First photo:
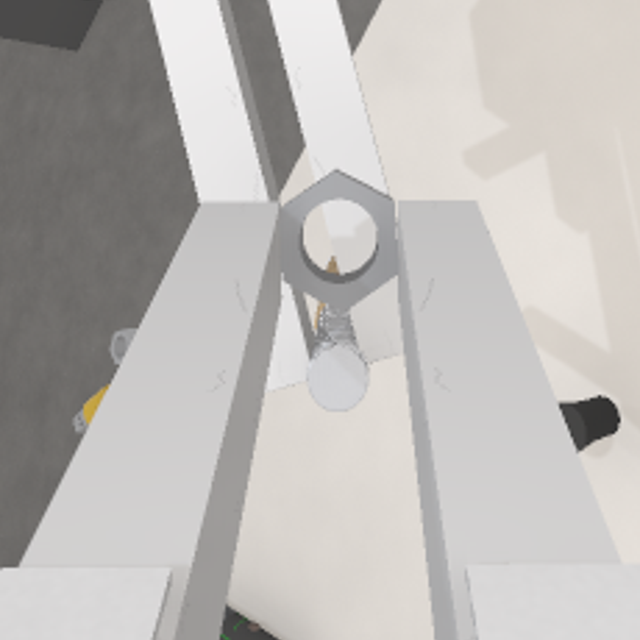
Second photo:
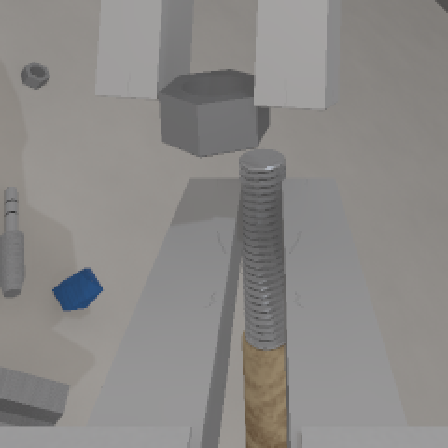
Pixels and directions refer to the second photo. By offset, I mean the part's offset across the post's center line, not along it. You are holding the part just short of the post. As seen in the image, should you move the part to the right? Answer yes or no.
Yes
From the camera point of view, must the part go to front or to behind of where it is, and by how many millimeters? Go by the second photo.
To behind, 21.6 mm
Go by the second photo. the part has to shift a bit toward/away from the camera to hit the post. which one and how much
away, 21.6 mm
